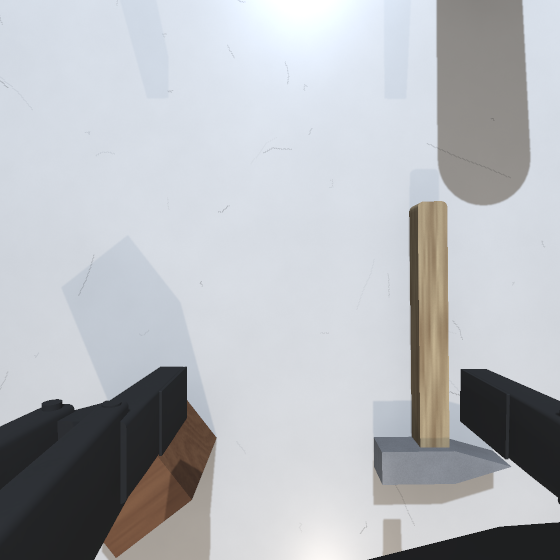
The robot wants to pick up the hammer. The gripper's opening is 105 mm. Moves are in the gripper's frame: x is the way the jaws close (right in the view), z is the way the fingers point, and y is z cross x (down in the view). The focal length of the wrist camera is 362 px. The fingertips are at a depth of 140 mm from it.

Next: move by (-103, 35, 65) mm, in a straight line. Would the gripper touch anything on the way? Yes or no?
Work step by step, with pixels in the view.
Path of the gripper's tip: (323, 393) to (128, 416)
Height above the table: 100 mm to 35 mm
Nothing is in the way.
Answer: No

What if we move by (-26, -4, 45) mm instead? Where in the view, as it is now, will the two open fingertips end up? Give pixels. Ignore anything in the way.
(159, 355) and (365, 357)
